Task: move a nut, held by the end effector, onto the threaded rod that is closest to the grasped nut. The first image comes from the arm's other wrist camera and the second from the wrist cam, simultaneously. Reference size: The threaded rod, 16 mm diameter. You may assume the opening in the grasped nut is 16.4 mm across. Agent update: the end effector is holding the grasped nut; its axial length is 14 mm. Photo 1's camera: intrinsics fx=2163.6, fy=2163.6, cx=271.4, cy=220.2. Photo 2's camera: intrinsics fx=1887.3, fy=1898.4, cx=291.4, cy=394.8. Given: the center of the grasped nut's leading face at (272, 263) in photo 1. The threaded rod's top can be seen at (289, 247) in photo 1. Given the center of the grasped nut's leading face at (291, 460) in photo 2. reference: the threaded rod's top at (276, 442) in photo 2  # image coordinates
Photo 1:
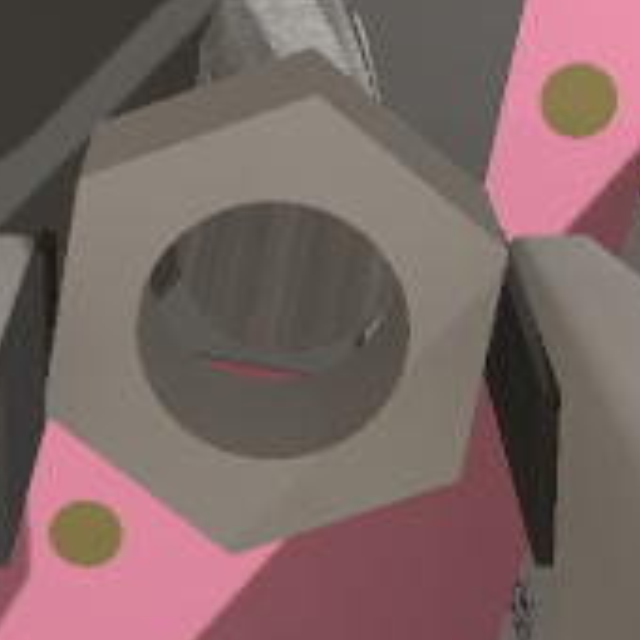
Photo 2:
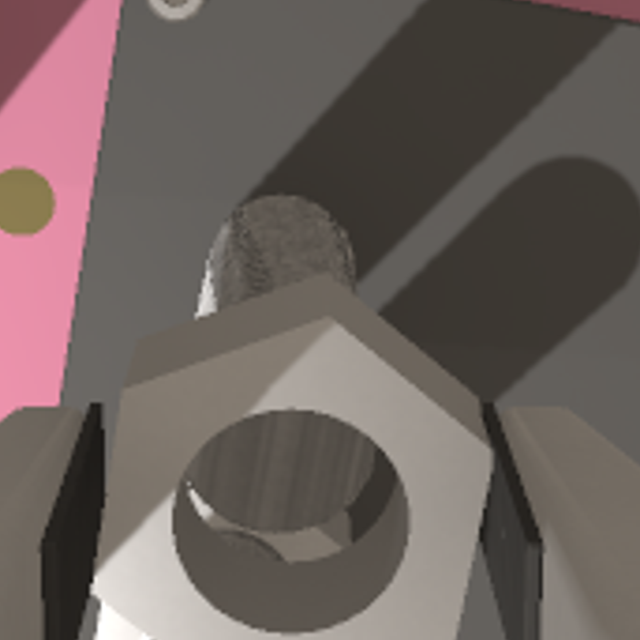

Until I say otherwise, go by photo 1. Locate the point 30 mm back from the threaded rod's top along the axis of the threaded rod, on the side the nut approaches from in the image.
(293, 411)

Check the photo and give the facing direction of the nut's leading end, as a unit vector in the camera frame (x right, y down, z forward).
[0.00, -0.28, 0.96]

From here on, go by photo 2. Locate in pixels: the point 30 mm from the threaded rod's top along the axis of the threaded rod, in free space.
(272, 591)

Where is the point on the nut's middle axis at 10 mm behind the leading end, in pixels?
(290, 505)

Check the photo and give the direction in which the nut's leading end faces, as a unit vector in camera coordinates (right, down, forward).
[0.00, -0.28, 0.96]

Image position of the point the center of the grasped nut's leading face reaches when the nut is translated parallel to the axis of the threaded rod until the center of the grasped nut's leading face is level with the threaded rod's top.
(291, 443)

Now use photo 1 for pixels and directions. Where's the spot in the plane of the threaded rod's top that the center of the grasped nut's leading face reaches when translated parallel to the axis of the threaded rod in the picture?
(272, 245)
